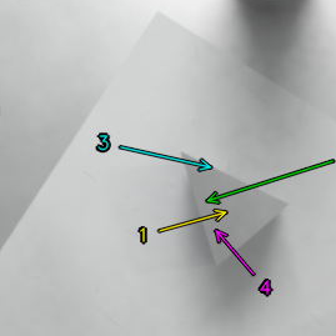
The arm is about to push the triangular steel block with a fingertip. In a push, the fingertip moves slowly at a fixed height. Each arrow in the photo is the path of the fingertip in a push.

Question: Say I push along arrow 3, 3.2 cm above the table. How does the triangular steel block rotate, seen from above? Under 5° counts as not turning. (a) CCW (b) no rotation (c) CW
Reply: c
